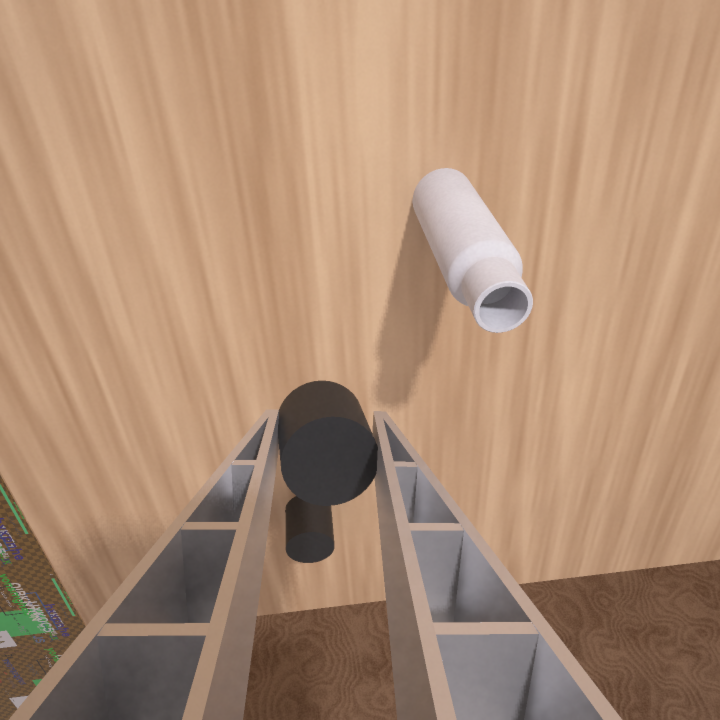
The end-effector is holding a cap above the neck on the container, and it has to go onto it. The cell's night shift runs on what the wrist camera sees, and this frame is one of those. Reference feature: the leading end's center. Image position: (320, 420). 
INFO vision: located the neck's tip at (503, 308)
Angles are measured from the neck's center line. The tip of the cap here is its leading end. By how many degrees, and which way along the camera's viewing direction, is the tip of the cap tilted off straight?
16° away from the camera
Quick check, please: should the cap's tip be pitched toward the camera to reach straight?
Yes
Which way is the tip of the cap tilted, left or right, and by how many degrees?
Left, 8 degrees
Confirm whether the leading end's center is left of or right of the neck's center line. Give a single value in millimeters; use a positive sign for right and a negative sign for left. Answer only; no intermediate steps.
-42.6
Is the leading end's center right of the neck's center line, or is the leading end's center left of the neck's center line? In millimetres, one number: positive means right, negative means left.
-42.6
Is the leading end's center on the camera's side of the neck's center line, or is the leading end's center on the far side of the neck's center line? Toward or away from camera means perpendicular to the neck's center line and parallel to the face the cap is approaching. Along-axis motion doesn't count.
Far side
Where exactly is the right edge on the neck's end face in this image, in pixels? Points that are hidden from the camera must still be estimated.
(533, 299)
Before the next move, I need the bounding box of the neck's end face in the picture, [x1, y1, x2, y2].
[474, 281, 533, 333]
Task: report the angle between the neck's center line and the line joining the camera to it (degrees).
36
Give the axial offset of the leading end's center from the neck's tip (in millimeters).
6.6
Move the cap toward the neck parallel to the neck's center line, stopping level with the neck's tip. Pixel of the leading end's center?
(318, 400)
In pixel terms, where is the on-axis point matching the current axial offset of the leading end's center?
(513, 326)
